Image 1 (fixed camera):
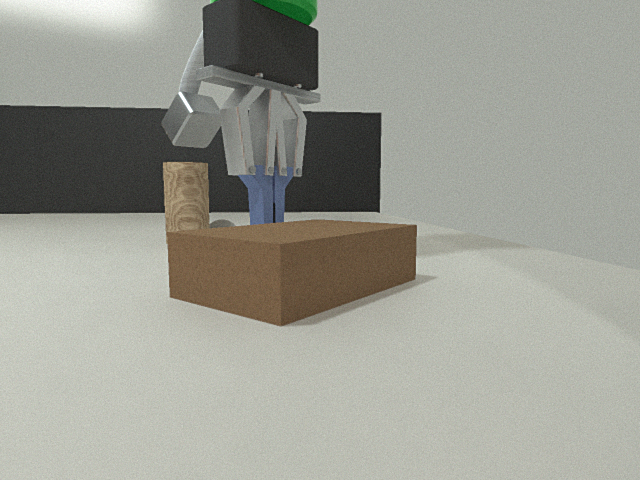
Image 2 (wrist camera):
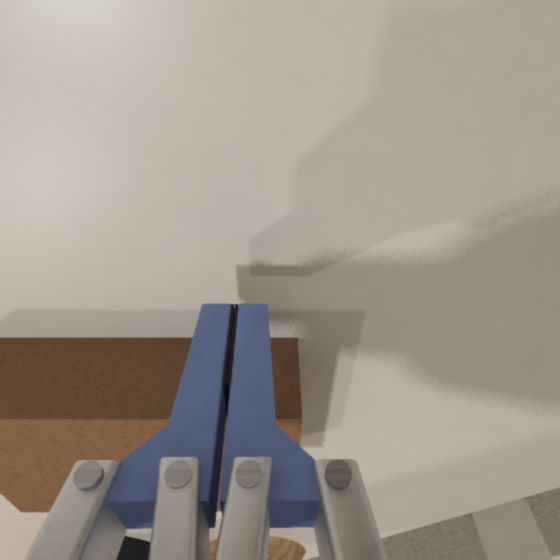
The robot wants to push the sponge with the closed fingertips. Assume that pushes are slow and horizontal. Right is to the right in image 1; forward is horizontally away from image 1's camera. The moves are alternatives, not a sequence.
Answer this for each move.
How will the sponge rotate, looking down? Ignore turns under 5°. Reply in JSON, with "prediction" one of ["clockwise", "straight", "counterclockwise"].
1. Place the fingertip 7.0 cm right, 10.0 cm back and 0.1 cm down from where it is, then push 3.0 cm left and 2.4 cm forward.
{"prediction": "straight"}
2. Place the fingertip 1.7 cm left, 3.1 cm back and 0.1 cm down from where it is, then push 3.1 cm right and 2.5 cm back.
{"prediction": "straight"}
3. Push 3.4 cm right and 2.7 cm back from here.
{"prediction": "clockwise"}
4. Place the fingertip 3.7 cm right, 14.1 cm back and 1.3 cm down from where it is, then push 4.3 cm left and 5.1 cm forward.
{"prediction": "clockwise"}
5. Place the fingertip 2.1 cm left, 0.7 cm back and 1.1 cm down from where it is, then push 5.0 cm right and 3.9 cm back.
{"prediction": "clockwise"}
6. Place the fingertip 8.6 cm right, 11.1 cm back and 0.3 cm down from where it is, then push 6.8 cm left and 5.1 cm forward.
{"prediction": "straight"}
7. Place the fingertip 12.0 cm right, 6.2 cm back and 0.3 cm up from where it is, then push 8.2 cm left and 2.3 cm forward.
{"prediction": "counterclockwise"}
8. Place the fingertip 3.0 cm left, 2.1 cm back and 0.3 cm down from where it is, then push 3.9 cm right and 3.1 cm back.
{"prediction": "straight"}
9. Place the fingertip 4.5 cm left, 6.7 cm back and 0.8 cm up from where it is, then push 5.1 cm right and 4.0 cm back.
{"prediction": "counterclockwise"}
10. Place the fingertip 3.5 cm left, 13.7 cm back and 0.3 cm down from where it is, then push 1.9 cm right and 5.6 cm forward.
{"prediction": "clockwise"}
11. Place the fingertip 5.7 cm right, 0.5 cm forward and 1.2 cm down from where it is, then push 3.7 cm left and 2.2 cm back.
{"prediction": "counterclockwise"}
